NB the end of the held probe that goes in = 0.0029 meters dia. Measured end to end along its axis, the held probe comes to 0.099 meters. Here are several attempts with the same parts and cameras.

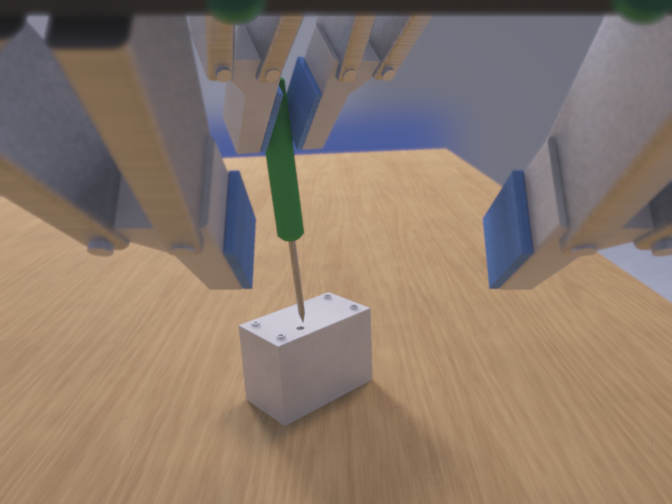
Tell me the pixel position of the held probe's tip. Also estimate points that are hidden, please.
(303, 322)

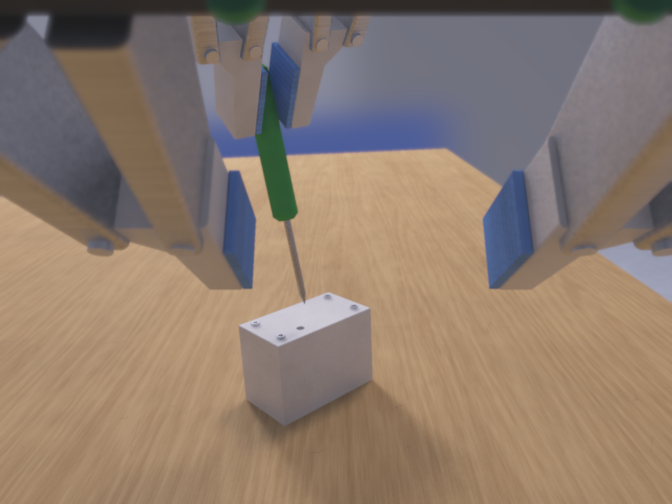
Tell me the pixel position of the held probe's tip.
(304, 303)

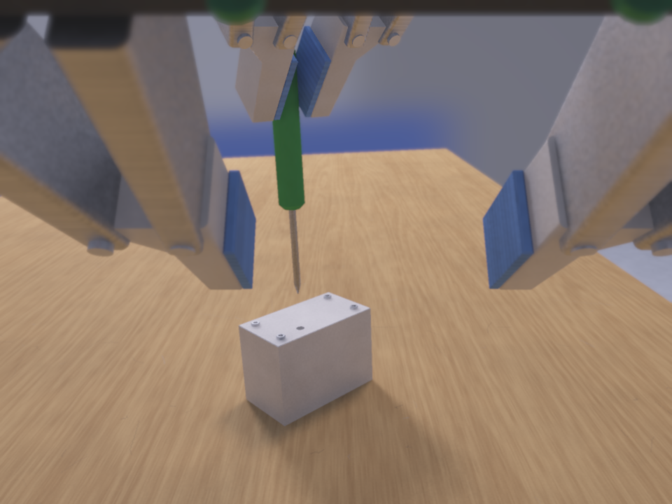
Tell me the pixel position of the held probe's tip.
(298, 293)

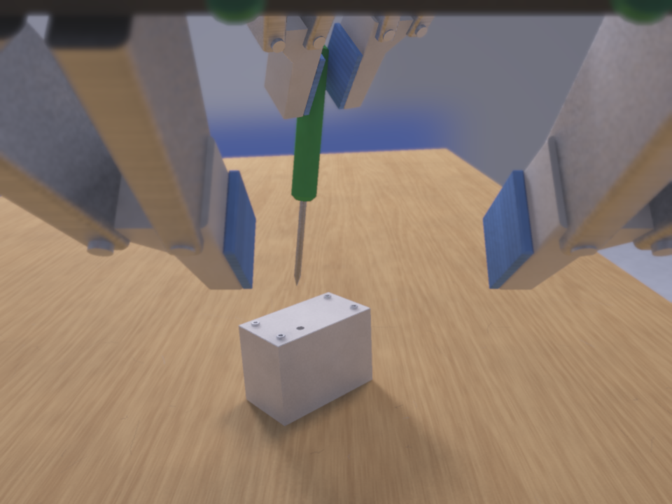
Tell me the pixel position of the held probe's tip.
(296, 285)

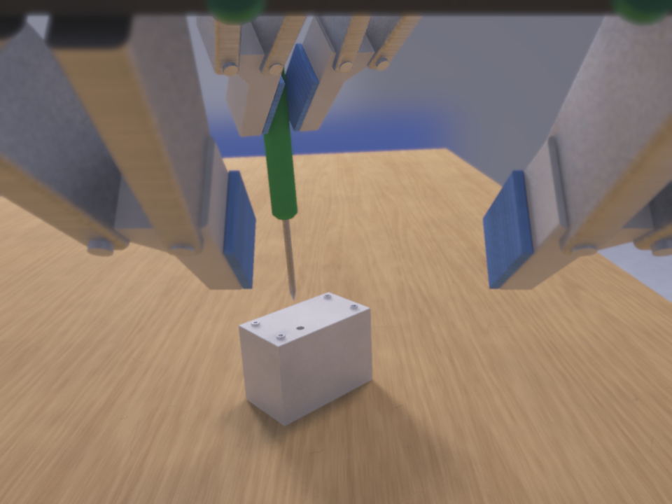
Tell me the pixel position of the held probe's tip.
(293, 300)

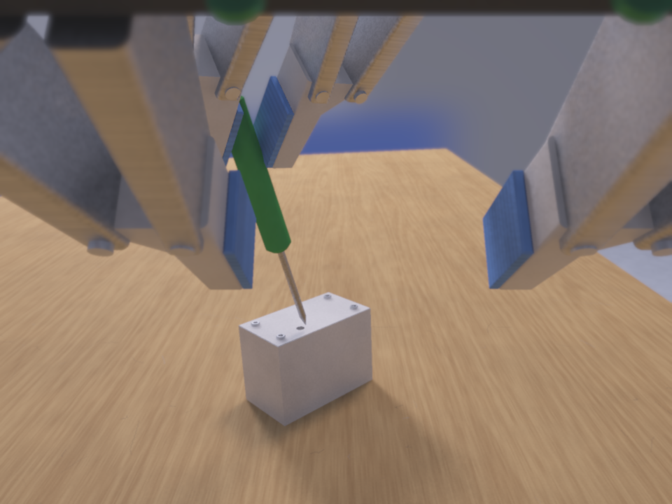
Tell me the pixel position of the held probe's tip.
(305, 324)

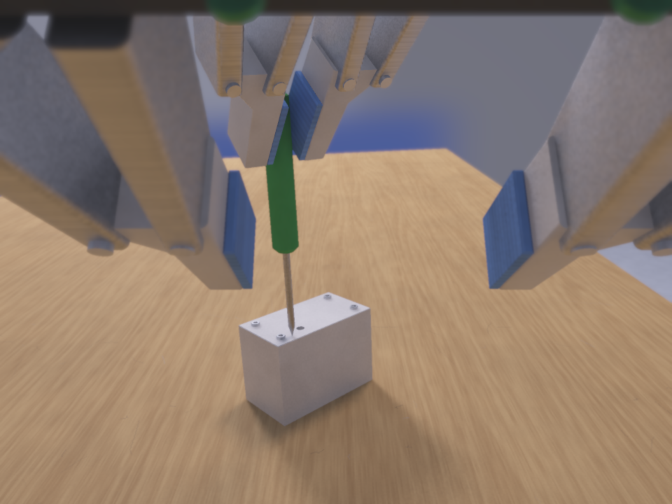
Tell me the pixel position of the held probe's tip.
(292, 335)

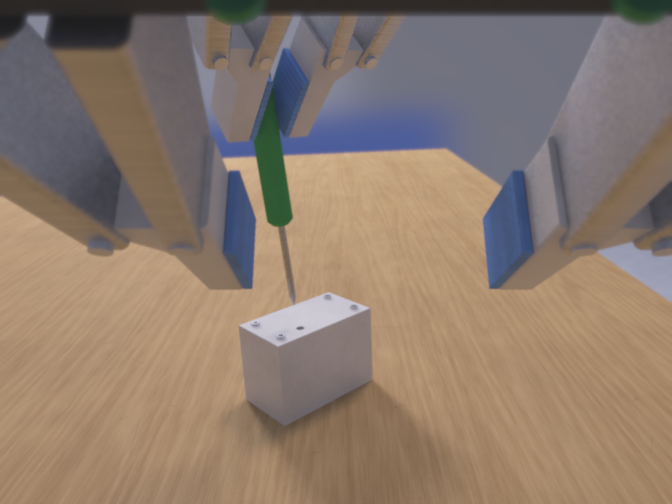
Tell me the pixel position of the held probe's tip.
(294, 305)
